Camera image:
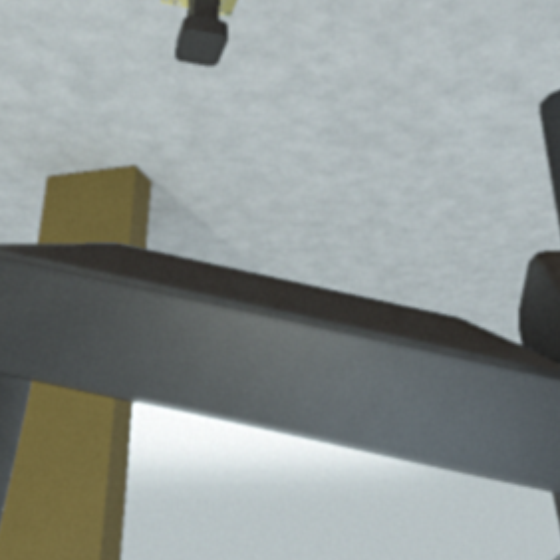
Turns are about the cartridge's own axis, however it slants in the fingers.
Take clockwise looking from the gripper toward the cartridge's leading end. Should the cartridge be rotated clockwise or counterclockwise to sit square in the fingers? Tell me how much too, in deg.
counterclockwise, 13°

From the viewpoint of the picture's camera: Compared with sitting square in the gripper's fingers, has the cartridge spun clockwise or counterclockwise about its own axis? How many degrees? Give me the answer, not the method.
clockwise, 13°
